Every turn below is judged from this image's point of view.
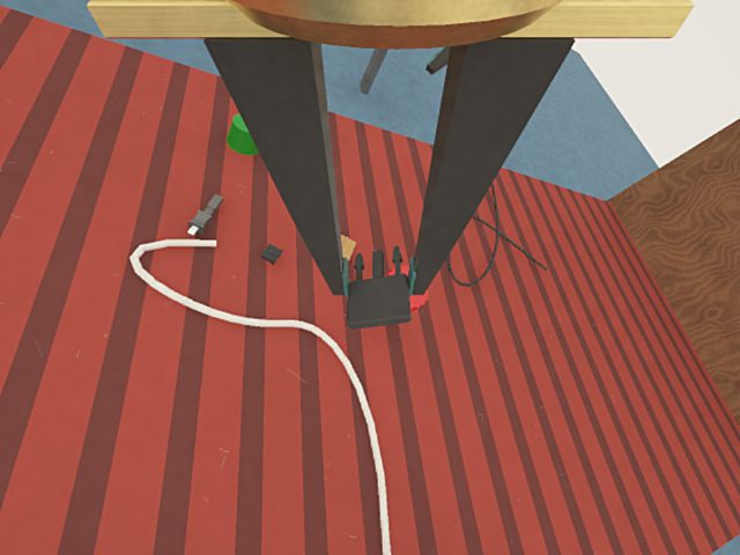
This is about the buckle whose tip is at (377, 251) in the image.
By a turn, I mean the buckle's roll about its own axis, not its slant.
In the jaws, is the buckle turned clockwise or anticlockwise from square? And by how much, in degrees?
Anticlockwise, 17°
